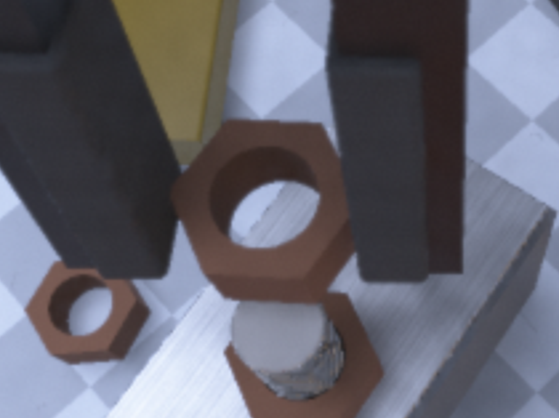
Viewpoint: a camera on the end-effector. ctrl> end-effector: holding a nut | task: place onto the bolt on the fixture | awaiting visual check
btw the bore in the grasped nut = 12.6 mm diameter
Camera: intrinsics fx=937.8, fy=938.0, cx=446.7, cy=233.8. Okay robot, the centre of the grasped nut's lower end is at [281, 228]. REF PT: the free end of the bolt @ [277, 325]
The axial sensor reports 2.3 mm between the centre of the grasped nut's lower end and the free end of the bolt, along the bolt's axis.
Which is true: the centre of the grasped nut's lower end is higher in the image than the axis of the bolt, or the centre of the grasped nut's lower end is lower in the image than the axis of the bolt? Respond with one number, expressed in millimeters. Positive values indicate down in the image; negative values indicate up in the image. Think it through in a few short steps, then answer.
Bottom at [281, 228], bolt at [277, 325]
Gap along the axis ≈ 2.3 mm
Pushed straight on, it lands at [284, 234]
Its miss has a component of 91.2 px up in the image
Scale that way ≈ 7.78 px/mm
Offset = 91.2 / 7.78 = 11.7 mm
So: -11.7
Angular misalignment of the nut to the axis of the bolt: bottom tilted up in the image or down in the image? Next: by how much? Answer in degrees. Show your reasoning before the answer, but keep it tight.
Bottom at [281, 228]
10 mm back along its center line: [264, 196]
If it were straight, that would be at [265, 198]
The difference has a component of 2.5 px up in the image
At about 8.24 px/mm, that's 2.5 / 8.24 = 0.3 mm
Its back end leans asin(0.3 / 10) = 2° that way, so its bottom points down in the image
So: 2° down
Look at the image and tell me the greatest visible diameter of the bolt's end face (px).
96
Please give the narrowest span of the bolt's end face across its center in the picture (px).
90
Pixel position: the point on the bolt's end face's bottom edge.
[274, 372]
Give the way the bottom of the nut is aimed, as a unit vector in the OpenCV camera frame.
[0.03, 0.35, 0.93]
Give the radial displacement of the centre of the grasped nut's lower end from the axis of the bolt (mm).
11.7
